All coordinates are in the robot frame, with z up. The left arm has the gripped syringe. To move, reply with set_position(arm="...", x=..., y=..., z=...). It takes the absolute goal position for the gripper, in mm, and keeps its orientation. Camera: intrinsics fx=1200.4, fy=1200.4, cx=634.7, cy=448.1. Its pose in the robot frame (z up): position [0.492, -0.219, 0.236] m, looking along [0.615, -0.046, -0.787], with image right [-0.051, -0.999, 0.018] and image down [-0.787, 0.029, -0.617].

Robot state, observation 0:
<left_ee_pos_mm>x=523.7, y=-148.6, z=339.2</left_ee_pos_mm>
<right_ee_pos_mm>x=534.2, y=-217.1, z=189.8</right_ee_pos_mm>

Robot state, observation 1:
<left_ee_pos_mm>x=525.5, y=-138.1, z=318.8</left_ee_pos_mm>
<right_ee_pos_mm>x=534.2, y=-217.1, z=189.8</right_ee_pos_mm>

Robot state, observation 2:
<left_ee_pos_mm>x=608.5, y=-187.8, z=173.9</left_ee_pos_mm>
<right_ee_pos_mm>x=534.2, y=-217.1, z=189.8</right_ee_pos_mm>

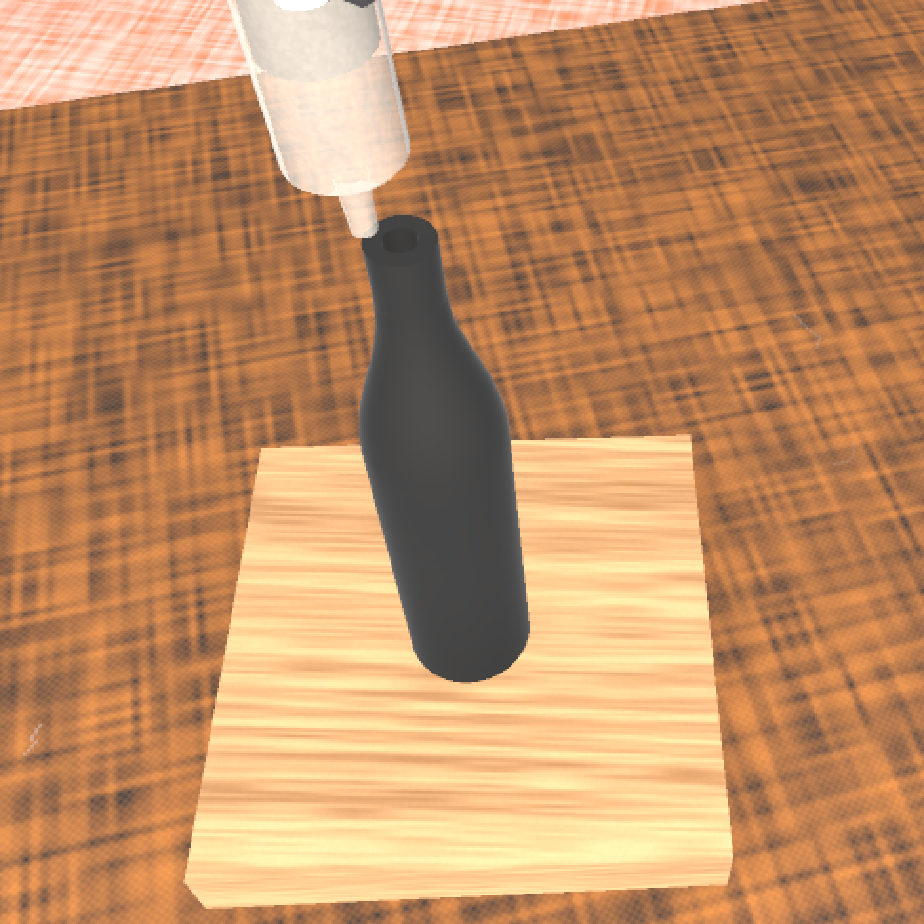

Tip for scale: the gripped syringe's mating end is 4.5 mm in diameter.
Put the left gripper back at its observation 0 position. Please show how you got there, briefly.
Now at x=608.5, y=-187.8, z=173.9
Move by x=-84.8, y=39.2, z=165.3
x: 608.5 - 84.8 = 523.7
y: -187.8 + 39.2 = -148.6
z: 173.9 + 165.3 = 339.2
So: set_position(arm="left", x=523.7, y=-148.6, z=339.2)

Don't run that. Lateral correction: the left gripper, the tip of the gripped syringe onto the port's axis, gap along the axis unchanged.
set_position(arm="left", x=613.9, y=-191.1, z=173.9)
